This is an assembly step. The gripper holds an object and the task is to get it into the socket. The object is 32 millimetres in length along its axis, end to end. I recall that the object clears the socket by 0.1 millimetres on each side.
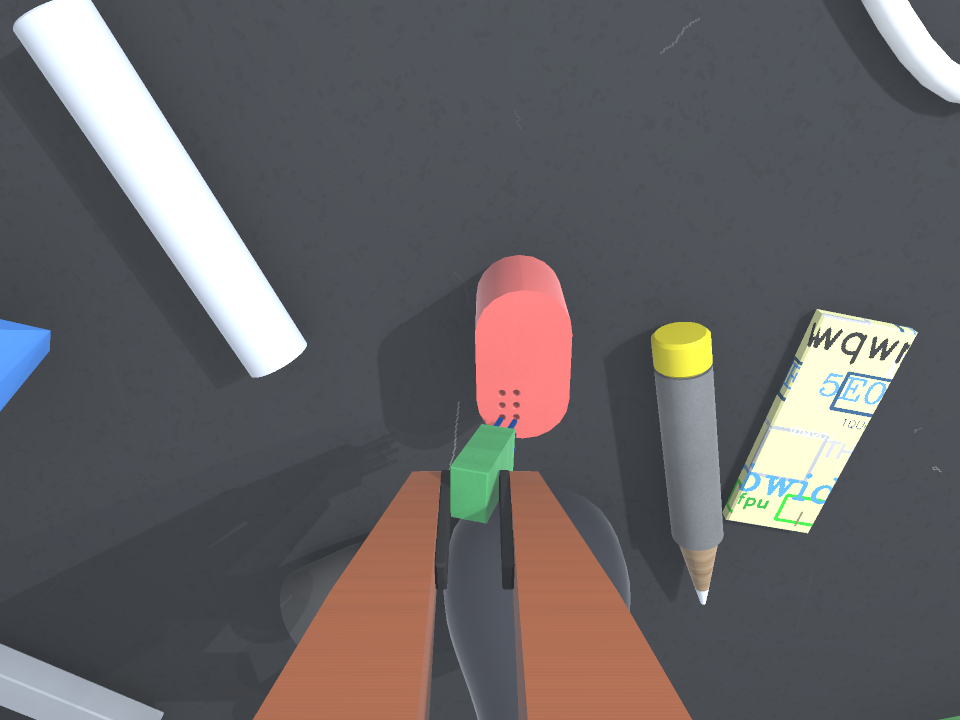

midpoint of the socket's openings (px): (508, 405)
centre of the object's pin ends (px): (506, 433)
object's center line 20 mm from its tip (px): (484, 469)
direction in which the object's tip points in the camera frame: [0.28, -0.29, 0.91]
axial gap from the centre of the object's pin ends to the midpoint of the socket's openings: 4.7 mm
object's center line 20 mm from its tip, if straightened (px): (509, 484)
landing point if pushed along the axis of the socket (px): (506, 423)

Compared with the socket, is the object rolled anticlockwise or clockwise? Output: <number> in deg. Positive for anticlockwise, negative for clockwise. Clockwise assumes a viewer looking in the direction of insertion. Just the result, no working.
-2

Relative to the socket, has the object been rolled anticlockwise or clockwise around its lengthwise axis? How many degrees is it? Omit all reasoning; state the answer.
2 deg clockwise

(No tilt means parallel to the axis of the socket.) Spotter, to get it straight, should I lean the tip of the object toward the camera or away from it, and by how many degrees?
Toward the camera, 10°

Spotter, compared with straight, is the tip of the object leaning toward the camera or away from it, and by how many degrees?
Away from the camera, 10°

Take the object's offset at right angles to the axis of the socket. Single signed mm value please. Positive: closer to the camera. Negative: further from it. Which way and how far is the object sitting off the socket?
-5.2

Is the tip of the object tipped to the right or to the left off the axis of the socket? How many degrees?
15 deg right

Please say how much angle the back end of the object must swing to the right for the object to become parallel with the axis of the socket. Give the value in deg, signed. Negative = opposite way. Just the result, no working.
15

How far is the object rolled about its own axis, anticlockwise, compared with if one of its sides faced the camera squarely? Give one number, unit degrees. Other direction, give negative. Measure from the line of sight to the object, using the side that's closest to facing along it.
26
